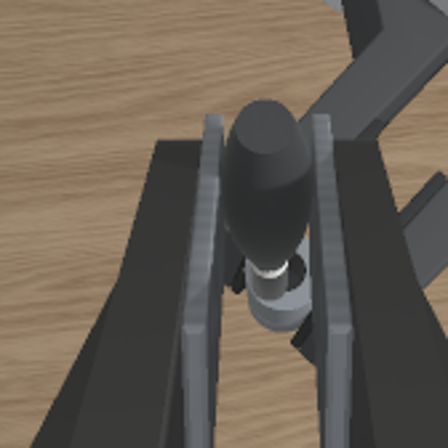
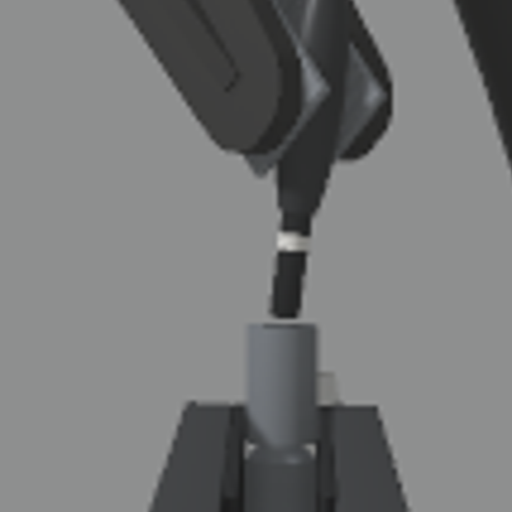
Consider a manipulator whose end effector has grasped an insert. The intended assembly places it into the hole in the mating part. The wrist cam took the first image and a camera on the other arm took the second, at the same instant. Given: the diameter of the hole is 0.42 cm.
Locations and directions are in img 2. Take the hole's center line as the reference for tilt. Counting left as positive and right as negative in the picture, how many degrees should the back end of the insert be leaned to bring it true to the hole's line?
6°

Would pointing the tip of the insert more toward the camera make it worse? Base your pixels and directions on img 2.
No

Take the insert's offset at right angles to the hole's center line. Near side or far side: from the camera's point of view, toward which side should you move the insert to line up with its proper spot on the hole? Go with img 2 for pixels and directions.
Near side
